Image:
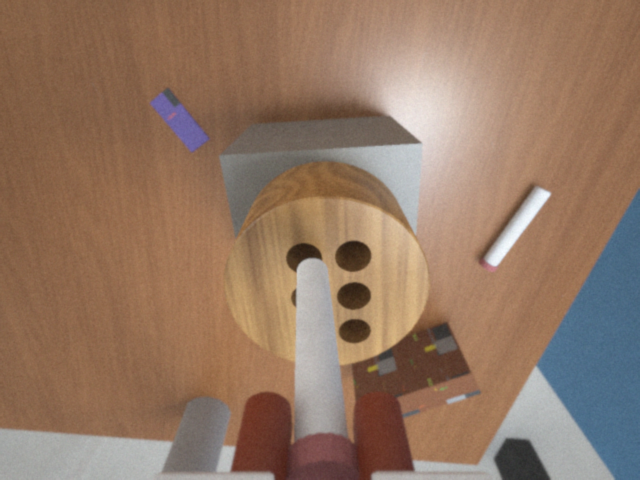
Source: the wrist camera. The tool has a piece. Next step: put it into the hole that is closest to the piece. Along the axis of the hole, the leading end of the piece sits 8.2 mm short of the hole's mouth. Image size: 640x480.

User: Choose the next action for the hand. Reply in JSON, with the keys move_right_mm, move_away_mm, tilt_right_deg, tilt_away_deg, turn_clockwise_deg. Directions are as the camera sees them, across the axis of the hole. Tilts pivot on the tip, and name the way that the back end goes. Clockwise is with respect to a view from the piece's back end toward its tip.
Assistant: {"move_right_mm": -3.9, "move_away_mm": -0.4, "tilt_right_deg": -3, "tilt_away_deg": 0, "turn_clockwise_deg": 0}
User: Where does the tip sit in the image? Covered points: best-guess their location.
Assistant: [312, 270]
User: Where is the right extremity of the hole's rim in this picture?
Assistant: [322, 260]
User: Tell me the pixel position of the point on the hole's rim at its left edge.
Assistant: [286, 257]
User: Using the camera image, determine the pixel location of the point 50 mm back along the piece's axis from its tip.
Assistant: [317, 359]
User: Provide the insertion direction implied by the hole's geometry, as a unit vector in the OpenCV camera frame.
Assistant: [0.00, -0.47, 0.88]
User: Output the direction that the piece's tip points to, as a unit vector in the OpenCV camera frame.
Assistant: [-0.05, -0.47, 0.88]
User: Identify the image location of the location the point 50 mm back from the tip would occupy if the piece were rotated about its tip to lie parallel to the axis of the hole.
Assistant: [308, 358]
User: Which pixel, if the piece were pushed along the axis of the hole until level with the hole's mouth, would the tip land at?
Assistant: [312, 260]
